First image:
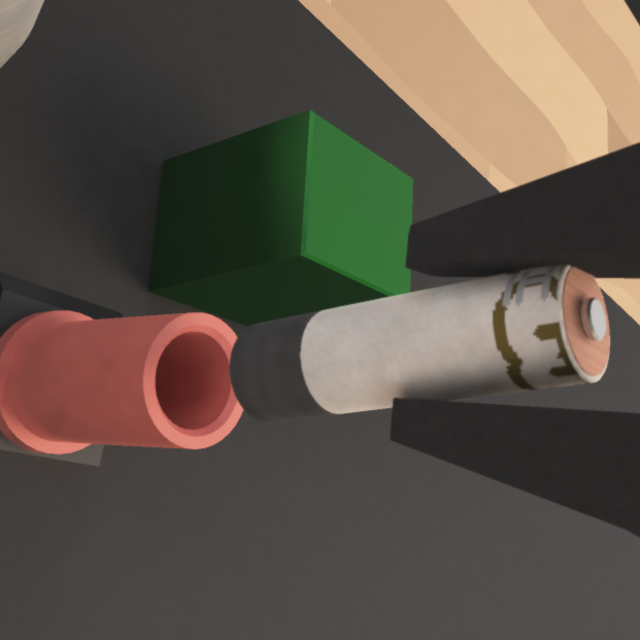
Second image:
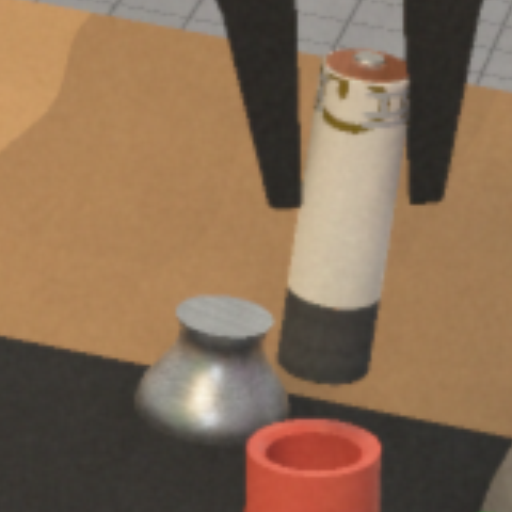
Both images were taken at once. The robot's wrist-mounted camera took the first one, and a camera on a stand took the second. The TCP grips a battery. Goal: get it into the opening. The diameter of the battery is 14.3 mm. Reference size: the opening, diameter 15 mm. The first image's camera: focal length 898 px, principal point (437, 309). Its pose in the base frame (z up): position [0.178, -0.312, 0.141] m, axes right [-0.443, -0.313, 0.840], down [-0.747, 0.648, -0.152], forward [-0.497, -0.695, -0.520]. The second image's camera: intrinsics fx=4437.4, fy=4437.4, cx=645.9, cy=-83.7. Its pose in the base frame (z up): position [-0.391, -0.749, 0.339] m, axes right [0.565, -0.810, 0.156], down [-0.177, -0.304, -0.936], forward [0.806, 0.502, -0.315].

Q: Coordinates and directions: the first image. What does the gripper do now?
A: Swing the battery's rear end 6° toward the bottom of the picture, pivoting on its leading end. Shift the battery 1 mm toward the bottom of the picture. Then push it straight in.
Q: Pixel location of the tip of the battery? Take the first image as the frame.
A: (263, 373)
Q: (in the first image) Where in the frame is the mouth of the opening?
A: (199, 380)
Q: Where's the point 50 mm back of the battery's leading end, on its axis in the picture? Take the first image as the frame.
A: (587, 320)
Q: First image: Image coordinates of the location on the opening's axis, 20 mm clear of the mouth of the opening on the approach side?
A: (297, 379)
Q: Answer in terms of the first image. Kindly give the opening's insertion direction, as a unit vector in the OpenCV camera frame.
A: [-0.83, 0.05, 0.55]
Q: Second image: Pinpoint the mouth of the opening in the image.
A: (314, 447)
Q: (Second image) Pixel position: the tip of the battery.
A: (322, 366)
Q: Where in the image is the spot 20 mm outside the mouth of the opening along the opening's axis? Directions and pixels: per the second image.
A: (317, 328)
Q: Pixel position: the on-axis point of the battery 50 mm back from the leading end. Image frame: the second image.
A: (368, 65)
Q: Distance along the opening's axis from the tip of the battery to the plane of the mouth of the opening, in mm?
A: 14 mm
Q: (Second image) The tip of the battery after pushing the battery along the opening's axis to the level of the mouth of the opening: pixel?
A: (320, 446)
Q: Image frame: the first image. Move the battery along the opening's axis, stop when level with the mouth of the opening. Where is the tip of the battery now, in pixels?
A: (198, 374)
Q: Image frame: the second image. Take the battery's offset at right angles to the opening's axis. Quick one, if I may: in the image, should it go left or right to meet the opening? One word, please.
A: left
